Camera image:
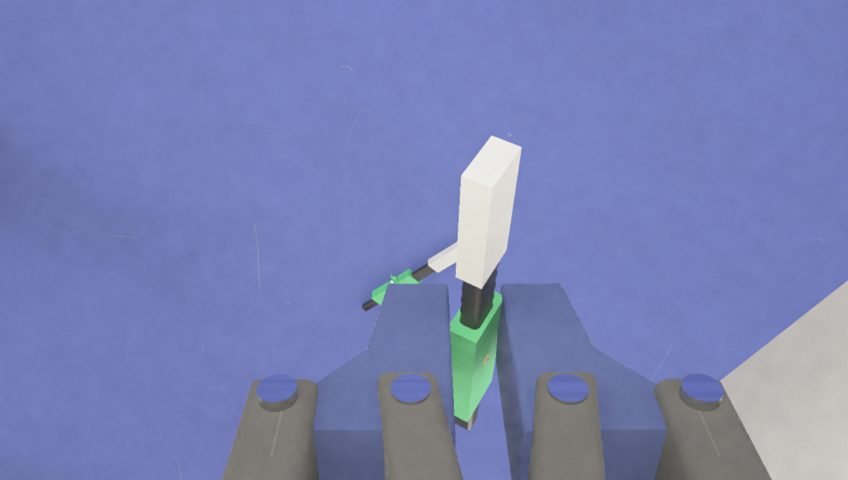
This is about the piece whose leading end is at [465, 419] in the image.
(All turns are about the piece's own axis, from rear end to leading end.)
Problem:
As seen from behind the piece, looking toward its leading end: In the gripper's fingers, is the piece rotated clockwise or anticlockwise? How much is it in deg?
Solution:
clockwise, 30°
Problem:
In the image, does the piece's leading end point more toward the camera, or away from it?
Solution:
away
